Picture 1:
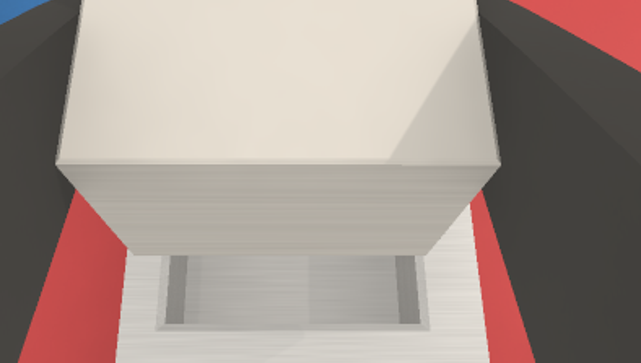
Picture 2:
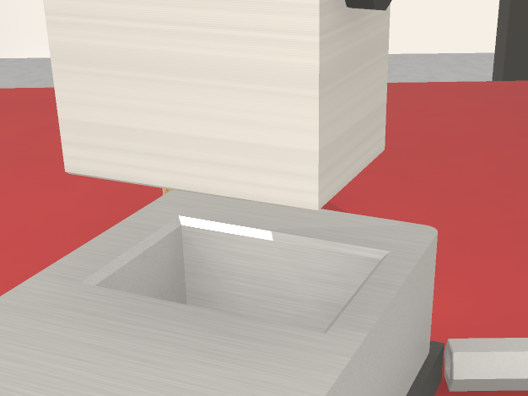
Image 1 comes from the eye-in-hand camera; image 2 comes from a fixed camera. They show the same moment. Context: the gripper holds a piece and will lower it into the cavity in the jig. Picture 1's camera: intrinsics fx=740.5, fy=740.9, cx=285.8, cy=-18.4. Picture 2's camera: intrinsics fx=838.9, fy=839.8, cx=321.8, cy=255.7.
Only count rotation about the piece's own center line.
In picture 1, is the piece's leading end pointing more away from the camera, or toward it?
Away
